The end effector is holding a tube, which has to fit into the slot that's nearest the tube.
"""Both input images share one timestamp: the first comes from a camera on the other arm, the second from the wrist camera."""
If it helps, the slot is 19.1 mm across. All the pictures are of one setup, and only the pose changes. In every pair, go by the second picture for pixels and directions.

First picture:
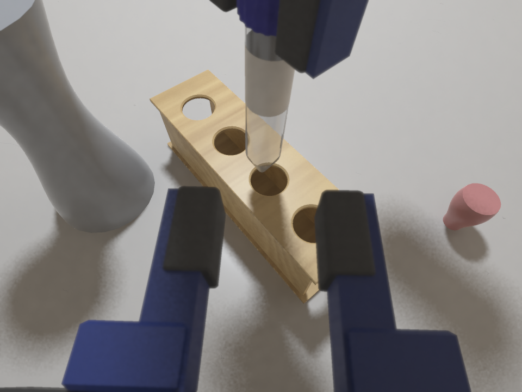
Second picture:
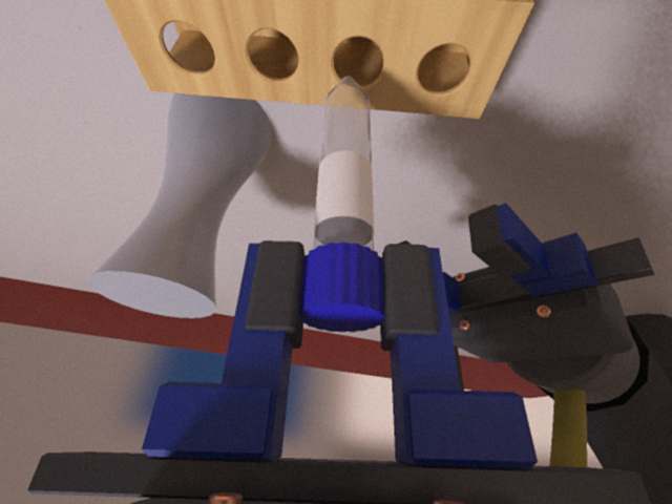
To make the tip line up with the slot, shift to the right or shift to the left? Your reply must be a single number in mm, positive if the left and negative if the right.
-3.2

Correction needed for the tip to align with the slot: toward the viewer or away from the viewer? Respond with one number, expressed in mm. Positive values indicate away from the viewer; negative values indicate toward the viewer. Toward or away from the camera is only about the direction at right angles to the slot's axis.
-2.2

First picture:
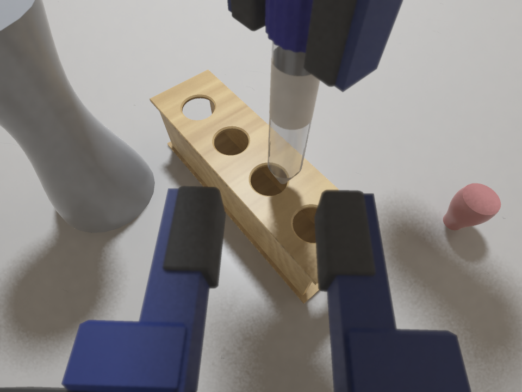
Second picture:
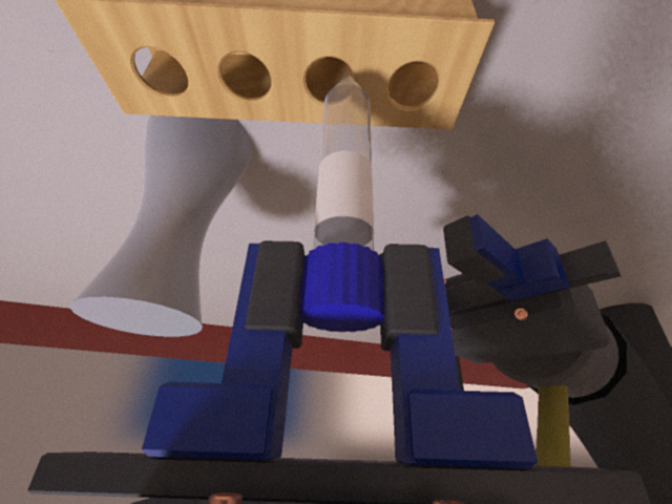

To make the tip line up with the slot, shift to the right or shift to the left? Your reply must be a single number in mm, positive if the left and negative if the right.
6.7

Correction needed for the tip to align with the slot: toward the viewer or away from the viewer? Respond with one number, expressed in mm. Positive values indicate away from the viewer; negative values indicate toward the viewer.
3.4

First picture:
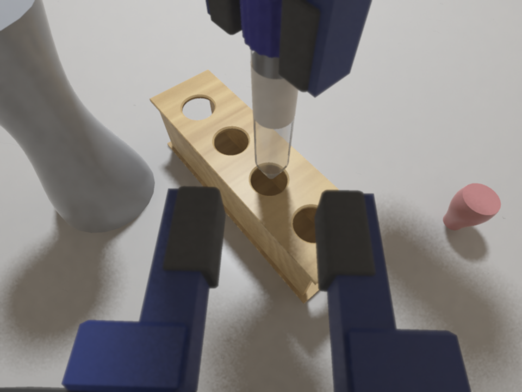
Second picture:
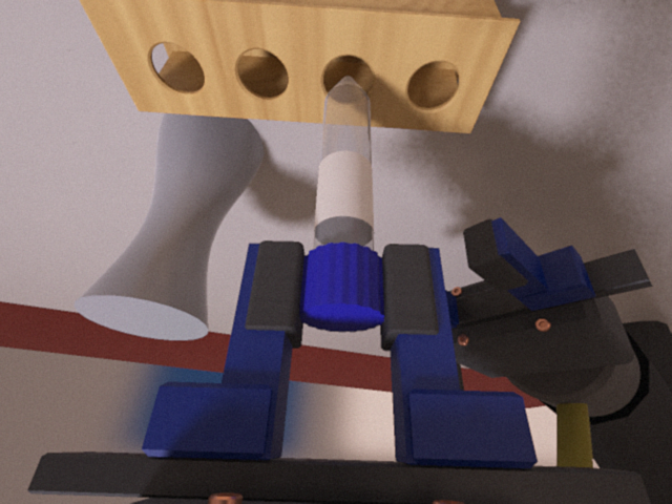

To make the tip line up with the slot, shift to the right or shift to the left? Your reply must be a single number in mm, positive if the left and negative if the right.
-0.2

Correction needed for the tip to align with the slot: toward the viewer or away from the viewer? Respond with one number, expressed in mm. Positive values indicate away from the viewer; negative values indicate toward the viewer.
1.5

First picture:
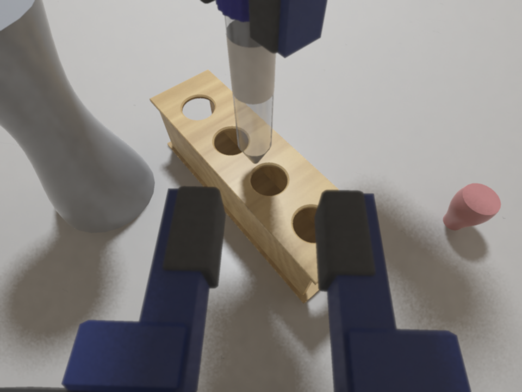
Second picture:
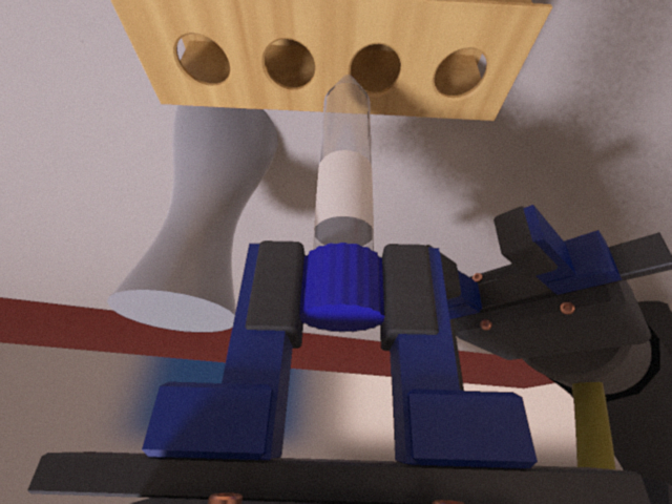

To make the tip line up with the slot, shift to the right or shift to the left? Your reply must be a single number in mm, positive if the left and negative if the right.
-10.5
